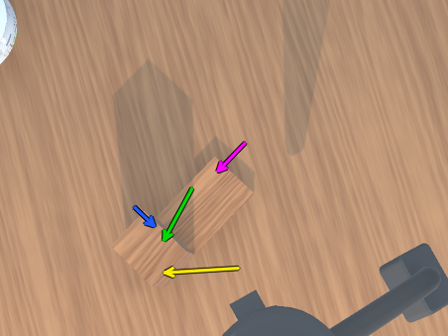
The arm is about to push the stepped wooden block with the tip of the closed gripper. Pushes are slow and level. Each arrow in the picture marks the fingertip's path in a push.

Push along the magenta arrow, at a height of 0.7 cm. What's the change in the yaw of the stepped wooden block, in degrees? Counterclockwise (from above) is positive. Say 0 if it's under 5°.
0
